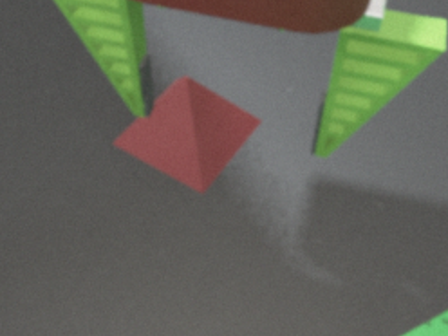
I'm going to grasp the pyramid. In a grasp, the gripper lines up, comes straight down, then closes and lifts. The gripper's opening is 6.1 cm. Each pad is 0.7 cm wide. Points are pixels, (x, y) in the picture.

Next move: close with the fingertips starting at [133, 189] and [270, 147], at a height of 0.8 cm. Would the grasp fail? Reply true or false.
true
